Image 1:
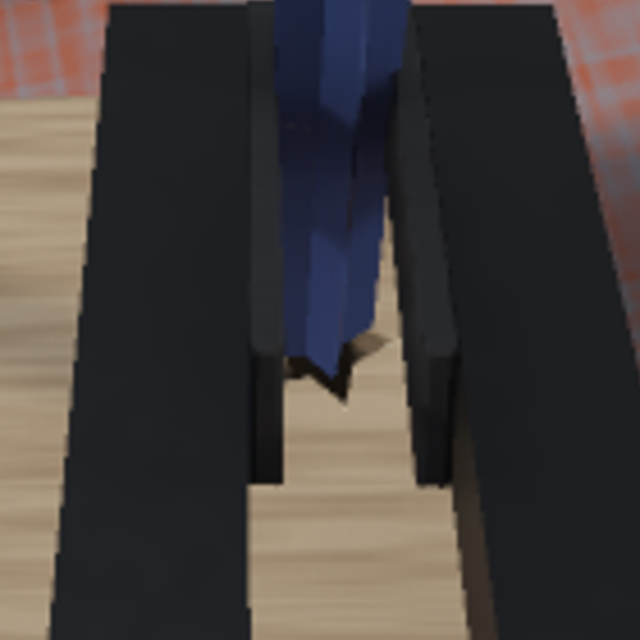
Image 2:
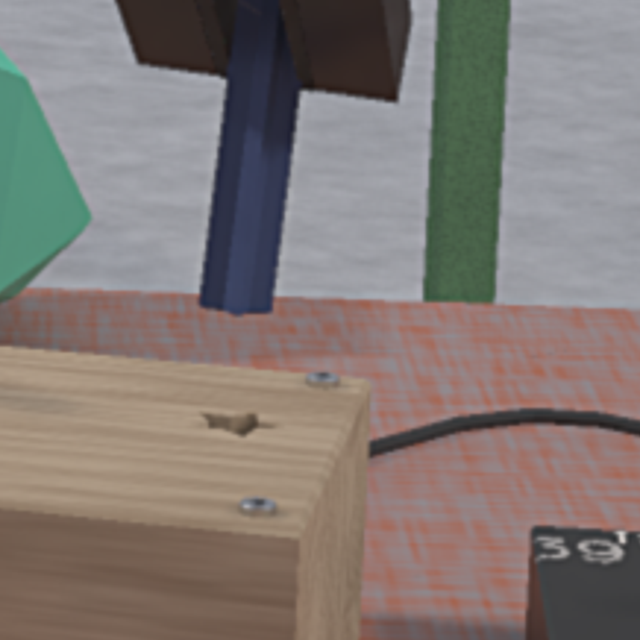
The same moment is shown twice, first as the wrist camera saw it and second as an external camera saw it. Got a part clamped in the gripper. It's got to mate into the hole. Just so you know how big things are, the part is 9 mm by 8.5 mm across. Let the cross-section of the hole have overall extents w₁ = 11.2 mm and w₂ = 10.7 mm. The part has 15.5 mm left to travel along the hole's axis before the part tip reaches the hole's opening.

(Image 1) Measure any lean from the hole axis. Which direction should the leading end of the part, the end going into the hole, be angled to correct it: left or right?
right

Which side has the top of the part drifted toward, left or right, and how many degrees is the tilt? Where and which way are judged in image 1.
Right, 5°

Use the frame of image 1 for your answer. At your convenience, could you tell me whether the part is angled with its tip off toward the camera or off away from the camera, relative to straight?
Toward

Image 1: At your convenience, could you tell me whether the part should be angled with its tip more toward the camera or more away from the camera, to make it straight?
Away

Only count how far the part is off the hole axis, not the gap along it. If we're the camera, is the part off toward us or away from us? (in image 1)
toward us

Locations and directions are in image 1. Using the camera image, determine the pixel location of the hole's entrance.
(322, 342)

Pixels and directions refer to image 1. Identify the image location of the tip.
(314, 329)

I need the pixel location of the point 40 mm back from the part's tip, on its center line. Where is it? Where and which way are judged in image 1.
(330, 69)

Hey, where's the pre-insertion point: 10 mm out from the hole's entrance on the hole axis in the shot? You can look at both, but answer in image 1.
(316, 295)

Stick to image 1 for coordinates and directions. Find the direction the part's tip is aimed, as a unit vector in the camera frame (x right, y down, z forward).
[0.04, 0.61, 0.79]

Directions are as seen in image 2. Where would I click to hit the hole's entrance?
(234, 422)

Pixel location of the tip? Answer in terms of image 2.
(232, 309)

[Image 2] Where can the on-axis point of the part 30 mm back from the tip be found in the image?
(264, 62)

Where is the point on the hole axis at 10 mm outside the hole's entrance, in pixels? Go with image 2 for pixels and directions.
(237, 342)

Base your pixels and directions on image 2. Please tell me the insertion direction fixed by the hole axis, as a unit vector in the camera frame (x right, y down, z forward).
[-0.02, 0.98, 0.18]

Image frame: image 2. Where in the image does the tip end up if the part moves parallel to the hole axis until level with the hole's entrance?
(227, 433)

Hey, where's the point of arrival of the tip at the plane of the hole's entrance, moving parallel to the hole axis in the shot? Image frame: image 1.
(323, 400)

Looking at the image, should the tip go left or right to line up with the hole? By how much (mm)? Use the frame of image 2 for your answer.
Right, 1 mm

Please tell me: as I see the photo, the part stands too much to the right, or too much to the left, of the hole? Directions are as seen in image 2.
Too much to the left
